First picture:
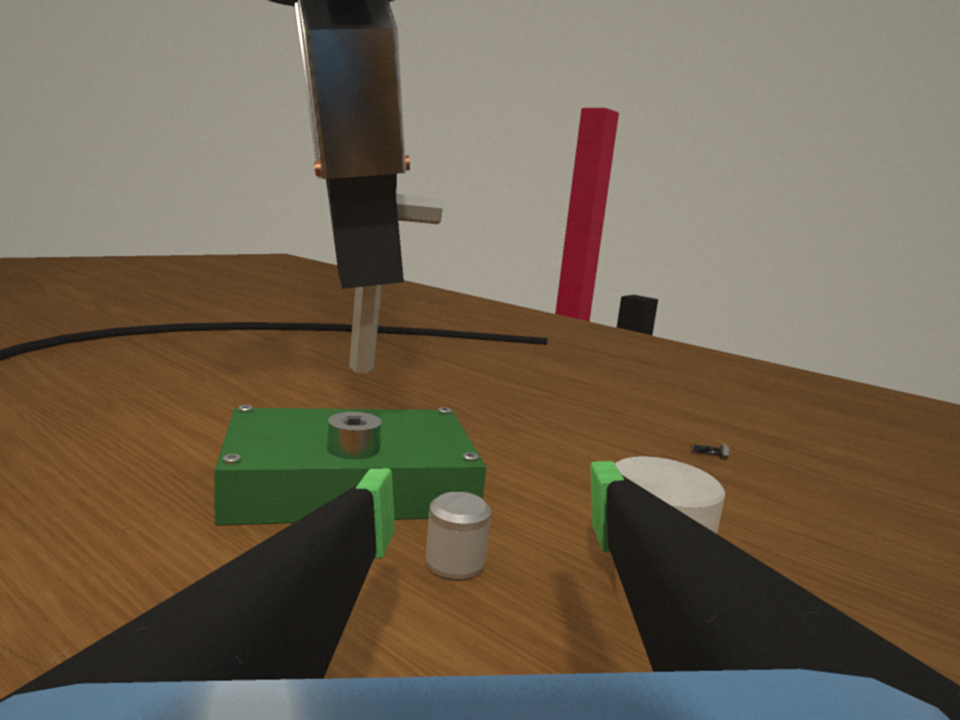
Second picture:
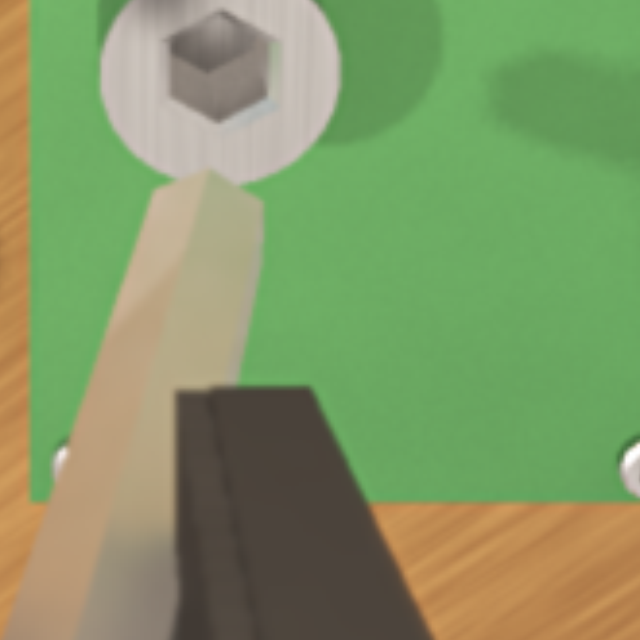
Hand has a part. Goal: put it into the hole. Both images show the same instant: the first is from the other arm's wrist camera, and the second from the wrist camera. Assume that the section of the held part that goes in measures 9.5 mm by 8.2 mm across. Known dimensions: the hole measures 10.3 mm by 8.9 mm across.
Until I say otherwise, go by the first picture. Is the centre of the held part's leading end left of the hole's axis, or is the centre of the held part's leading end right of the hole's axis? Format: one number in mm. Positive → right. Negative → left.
1.4
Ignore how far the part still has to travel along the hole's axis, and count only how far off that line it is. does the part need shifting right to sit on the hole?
no
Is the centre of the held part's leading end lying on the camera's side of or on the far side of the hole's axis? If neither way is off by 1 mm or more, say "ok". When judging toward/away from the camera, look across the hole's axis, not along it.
camera's side
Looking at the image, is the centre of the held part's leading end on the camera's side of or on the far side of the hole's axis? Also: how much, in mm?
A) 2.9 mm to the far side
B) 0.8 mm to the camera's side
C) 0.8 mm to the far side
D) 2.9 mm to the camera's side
D
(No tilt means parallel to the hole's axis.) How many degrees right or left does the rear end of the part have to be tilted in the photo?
2° left.
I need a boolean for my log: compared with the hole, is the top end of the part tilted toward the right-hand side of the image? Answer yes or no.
yes
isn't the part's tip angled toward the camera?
no
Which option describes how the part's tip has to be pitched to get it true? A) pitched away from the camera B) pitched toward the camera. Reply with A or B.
B
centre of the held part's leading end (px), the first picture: [361, 368]
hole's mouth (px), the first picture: [355, 420]
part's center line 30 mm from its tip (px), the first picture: [367, 298]
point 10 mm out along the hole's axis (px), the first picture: [356, 397]
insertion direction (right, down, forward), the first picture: [-0.10, 0.96, 0.25]
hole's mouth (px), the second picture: [220, 74]
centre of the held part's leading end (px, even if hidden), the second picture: [209, 221]
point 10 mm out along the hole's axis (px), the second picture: [231, 127]
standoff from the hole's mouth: 23.0 mm
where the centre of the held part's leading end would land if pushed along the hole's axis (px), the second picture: [185, 86]
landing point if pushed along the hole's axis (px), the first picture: [358, 423]
